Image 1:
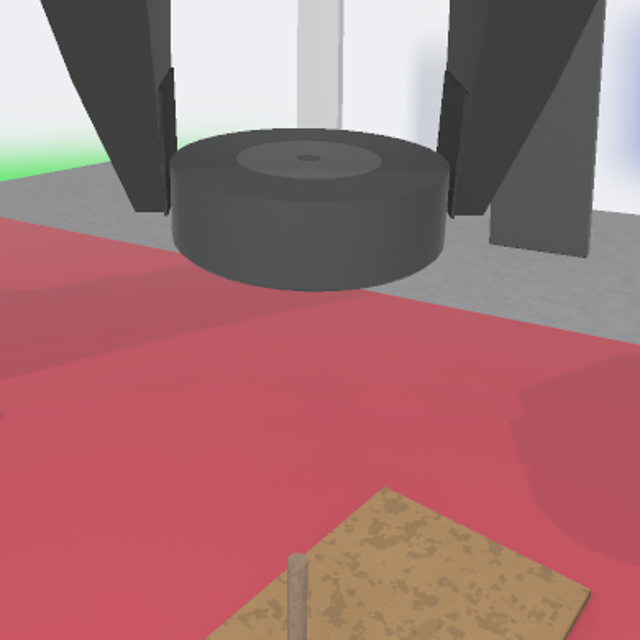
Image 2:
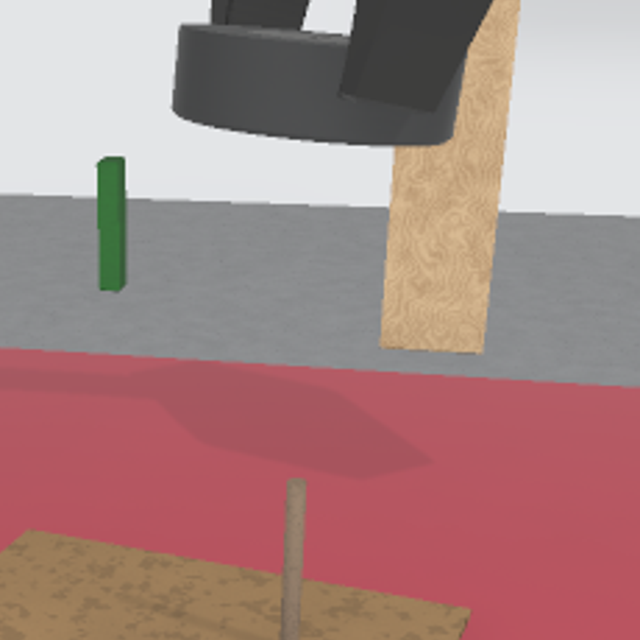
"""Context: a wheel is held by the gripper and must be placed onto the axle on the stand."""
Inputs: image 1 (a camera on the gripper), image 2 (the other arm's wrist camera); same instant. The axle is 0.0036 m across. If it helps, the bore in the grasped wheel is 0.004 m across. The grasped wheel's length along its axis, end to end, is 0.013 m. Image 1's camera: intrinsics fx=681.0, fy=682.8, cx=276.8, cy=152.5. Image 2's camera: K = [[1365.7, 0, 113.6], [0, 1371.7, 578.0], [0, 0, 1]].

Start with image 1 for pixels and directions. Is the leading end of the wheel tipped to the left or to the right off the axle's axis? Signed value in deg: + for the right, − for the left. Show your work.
Leading end at (307, 233)
10 mm back along its center line: (308, 177)
If it were straight, that would be at (307, 175)
The difference has a component of 1.0 px to the right
At about 6.0 px/mm, that's 1.0 / 6.0 = 0.2 mm
Its back end leans asin(0.2 / 10) = 1° that way, so its leading end points to the left
Answer: -1
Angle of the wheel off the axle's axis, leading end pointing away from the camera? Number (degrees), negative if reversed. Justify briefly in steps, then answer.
Leading end at (307, 233)
10 mm back along its center line: (308, 177)
If it were straight, that would be at (307, 175)
The difference has a component of 1.2 px nearer to the camera
At about 1.09 px/mm, that's 1.2 / 1.09 = 1.1 mm
Its back end leans asin(1.1 / 10) = 6° that way, so its leading end points further from the camera
Answer: 6
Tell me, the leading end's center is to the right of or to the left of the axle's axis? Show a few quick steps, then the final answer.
Leading end at (307, 233), axle at (297, 560)
Gap along the axis ≈ 61.5 mm
Pushed straight on, it lands at (305, 560)
Its miss has a component of 8.2 px to the right
Scale that way ≈ 5.46 px/mm
Offset = 8.2 / 5.46 = 1.5 mm
Answer: right
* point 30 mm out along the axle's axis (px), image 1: (297, 407)
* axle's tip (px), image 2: (296, 481)
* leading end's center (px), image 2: (310, 126)
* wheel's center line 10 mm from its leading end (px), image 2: (319, 60)
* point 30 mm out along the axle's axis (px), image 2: (304, 319)
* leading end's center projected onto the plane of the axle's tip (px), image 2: (294, 478)
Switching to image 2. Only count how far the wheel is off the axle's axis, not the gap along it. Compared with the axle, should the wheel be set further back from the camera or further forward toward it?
Further forward
